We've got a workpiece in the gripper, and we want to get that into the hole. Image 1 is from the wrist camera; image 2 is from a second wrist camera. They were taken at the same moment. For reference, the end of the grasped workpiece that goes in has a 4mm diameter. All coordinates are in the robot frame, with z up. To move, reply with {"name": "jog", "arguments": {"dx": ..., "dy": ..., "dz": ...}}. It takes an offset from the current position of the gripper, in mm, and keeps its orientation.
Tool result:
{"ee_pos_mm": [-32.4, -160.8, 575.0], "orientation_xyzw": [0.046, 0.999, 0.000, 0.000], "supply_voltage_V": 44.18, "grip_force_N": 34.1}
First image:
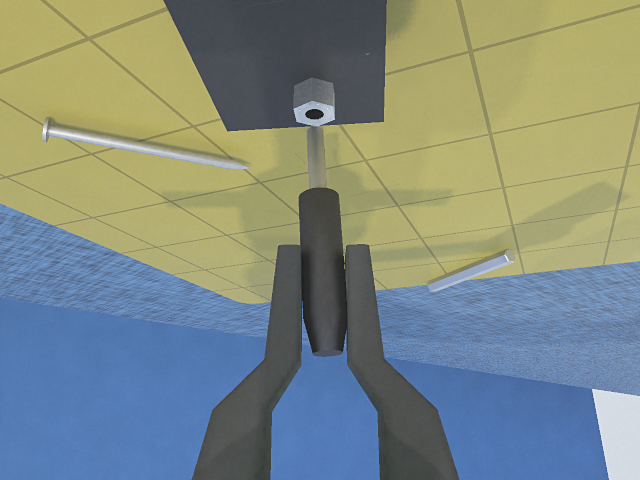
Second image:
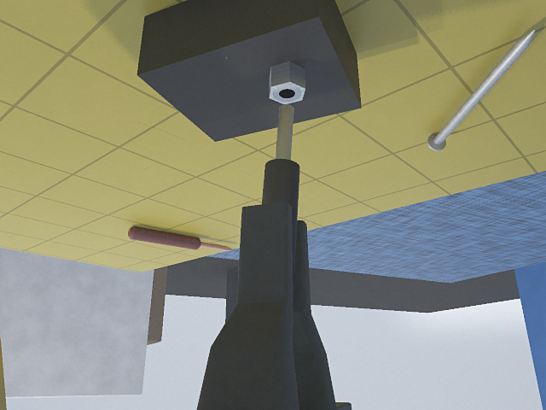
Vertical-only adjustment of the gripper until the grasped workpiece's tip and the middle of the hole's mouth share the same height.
{"name": "jog", "arguments": {"dx": 0.0, "dy": 0.0, "dz": -4.3}}
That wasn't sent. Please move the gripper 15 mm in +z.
{"name": "jog", "arguments": {"dx": 0.0, "dy": 0.0, "dz": 15.0}}
